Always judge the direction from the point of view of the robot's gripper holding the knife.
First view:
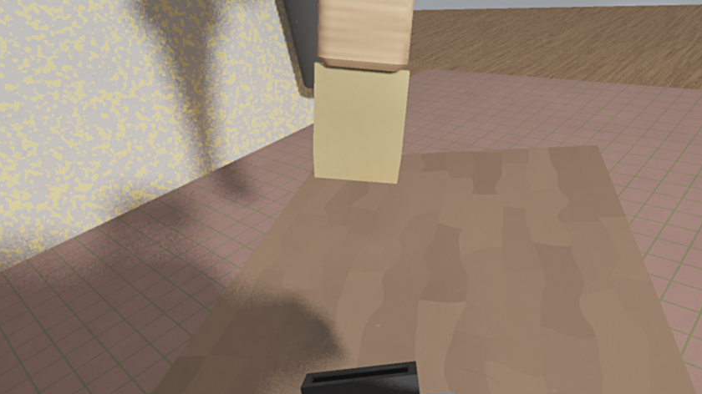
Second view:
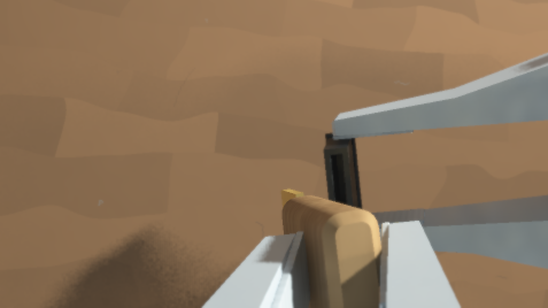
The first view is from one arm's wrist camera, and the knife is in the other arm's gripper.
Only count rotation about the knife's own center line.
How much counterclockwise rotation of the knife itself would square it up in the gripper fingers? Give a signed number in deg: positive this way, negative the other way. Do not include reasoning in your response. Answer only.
-2
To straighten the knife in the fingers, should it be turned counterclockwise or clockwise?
clockwise
